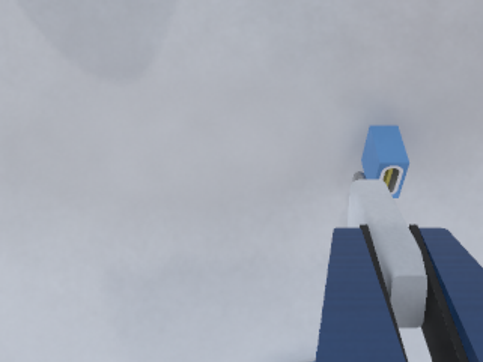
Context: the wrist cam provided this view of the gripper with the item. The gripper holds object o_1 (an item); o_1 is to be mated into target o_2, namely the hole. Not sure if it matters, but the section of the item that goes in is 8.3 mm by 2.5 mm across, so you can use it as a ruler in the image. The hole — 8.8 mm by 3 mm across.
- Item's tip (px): (358, 188)
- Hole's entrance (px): (389, 181)
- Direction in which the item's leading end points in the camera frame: [0.01, -0.26, 0.96]
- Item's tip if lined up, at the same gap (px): (391, 187)
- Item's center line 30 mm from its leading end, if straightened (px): (390, 330)

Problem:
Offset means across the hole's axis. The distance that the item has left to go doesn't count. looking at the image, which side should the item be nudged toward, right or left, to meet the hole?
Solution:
right

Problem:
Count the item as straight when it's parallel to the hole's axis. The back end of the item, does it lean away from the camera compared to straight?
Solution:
No

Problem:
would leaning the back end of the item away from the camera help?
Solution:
yes
